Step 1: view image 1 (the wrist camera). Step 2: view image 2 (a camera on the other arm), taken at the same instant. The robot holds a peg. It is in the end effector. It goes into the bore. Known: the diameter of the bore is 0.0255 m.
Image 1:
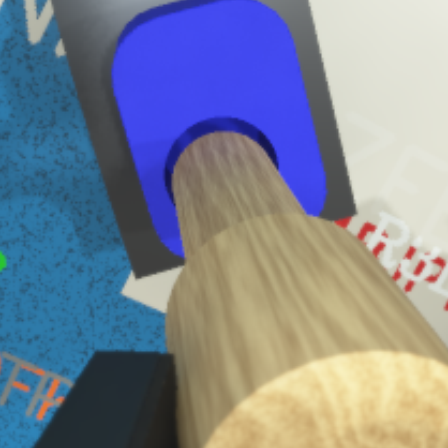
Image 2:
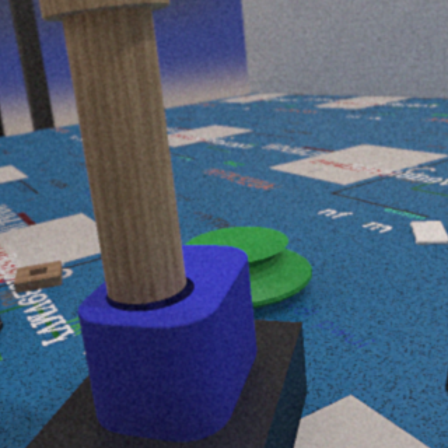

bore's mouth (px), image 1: (222, 173)
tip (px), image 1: (223, 181)
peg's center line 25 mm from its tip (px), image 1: (237, 216)
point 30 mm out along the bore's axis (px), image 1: (238, 214)
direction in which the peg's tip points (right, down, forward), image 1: [-0.23, -0.28, 0.93]
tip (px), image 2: (146, 285)
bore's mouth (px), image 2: (150, 290)
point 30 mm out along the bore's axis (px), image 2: (135, 189)
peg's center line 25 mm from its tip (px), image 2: (134, 200)
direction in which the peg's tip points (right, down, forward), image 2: [0.12, 0.96, 0.25]
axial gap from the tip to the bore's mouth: 2 mm
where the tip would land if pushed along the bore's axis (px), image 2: (147, 292)
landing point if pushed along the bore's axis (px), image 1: (222, 179)
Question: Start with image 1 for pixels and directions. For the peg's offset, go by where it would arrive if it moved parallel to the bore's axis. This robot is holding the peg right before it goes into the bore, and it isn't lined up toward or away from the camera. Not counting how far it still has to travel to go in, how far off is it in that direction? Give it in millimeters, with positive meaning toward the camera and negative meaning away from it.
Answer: -1 mm
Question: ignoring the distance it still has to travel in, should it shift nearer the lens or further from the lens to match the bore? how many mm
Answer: nearer the lens, 1 mm
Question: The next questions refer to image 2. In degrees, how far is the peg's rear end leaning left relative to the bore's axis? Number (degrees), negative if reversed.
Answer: 0
